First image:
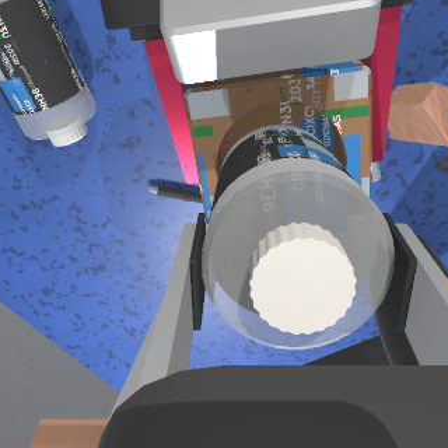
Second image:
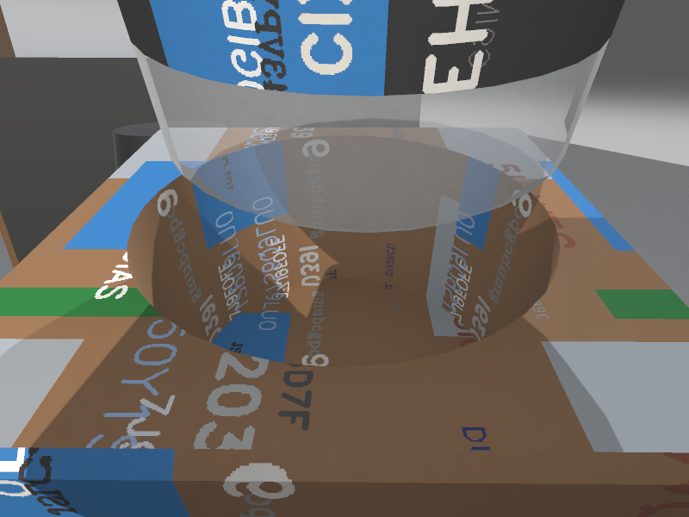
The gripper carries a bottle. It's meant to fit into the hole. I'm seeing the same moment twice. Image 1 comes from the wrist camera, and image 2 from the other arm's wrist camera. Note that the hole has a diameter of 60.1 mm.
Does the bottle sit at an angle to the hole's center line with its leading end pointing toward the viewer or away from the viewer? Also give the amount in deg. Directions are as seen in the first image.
Away, 7.2°
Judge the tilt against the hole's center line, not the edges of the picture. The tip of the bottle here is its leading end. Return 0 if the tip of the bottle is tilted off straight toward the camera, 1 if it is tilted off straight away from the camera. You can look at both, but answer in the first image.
1
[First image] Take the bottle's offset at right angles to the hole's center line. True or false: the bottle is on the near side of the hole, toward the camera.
False
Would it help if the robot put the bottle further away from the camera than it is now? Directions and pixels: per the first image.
No
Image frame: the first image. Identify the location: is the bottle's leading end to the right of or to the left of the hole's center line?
Left
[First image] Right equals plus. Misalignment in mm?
-3.1 mm
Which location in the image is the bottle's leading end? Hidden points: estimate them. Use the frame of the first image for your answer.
(277, 184)
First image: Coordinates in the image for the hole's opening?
(281, 167)
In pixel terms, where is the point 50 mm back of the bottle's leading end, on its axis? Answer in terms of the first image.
(285, 217)
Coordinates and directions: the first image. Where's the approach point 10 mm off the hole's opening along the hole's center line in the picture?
(283, 174)
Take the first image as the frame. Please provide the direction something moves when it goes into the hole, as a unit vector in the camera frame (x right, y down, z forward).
[0.00, -0.47, 0.88]
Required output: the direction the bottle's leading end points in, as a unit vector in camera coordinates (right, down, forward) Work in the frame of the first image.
[0.01, -0.35, 0.94]
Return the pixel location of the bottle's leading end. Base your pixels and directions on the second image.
(363, 122)
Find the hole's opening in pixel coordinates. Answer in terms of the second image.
(343, 207)
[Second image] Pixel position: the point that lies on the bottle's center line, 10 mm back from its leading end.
(364, 45)
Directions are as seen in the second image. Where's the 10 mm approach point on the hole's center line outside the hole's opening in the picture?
(342, 142)
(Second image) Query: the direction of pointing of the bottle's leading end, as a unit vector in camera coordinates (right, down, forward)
[0.01, 0.72, 0.69]
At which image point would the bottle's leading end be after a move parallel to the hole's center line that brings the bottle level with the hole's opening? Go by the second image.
(361, 196)
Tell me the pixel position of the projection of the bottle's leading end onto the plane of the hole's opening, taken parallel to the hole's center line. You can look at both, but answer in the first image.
(276, 175)
